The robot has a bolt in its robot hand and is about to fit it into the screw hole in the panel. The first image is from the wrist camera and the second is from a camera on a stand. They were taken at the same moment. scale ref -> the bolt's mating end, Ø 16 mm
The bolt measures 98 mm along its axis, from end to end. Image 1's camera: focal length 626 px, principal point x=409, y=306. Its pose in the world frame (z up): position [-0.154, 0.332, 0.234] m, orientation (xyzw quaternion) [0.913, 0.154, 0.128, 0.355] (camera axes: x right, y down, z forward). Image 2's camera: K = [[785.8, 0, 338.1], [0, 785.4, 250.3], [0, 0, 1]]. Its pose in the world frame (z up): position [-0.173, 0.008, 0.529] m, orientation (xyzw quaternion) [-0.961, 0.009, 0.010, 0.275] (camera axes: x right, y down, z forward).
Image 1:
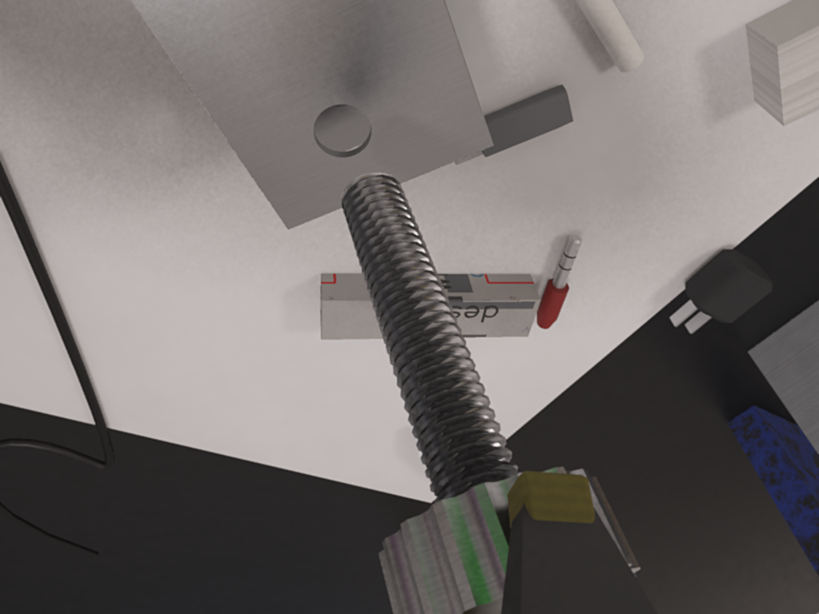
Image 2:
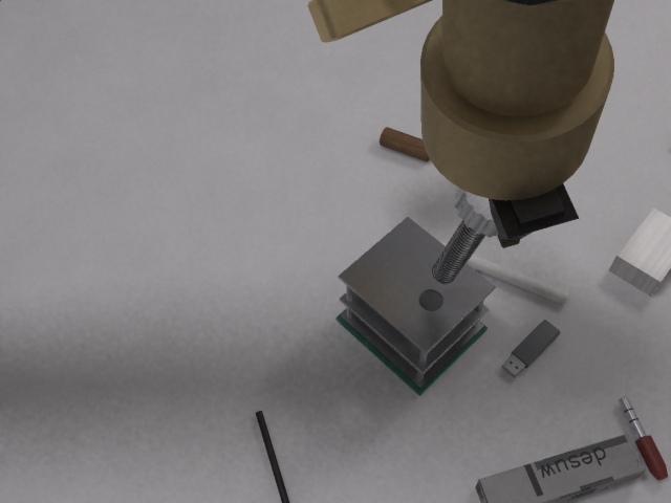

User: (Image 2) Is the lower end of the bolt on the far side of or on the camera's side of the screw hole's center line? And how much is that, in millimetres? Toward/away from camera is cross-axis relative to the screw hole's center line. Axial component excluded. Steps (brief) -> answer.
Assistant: Image 2: tip at x=443, y=273, screw hole at x=431, y=300
Image 1: tip at x=371, y=195, screw hole at x=342, y=131
Let g be the gap along the axis, d the offset away from image 2's camera, and s the offset to the right in image 2
s ≈ 4.8 mm
In image 2 it looks 17.5 mm out along the axis: 0.48 g + 0.88 d - 0.01 s = 17.5
In image 1 it looks 15.6 mm out along the axis: 0.47 g - 0.72 d + 0.52 s = 15.6
Solving: g = 31.8 mm, d = 2.6 mm
Answer: 2.6 mm to the far side
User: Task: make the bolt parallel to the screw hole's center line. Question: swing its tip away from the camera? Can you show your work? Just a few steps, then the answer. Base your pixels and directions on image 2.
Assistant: Tip at x=443, y=273
50 mm back along its center line: x=468, y=235
If it were straight, that would be at x=451, y=229
The difference has a component of 2.3 px towards the camera
At about 1.46 px/mm, that's 2.3 / 1.46 = 1.6 mm
Its rear end leans asin(1.6 / 50) = 2° that way, so its tip points away from the camera
Answer: No
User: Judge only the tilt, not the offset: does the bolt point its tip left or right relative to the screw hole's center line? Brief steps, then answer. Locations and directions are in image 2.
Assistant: Tip at x=443, y=273
50 mm back along its center line: x=468, y=235
If it were straight, that would be at x=451, y=229
The difference has a component of 18.5 px right
At about 1.78 px/mm, that's 18.5 / 1.78 = 10.4 mm
Its rear end leans asin(10.4 / 50) = 12° that way, so its tip points left
Answer: Left
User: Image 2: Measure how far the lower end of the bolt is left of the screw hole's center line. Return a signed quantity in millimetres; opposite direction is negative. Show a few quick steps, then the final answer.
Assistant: Tip at x=443, y=273, screw hole at x=431, y=300
Gap along the axis ≈ 31.8 mm
Pushed straight in, it lands at x=438, y=298
Its miss has a component of 7.4 px right
Scale that way ≈ 1.53 px/mm
Offset = 7.4 / 1.53 = 4.8 mm
Answer: -4.8
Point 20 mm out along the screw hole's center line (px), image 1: x=346, y=169
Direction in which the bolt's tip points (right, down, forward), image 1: [-0.27, -0.76, 0.59]
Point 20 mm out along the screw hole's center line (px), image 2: x=433, y=285
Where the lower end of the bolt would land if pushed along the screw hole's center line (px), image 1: x=362, y=132
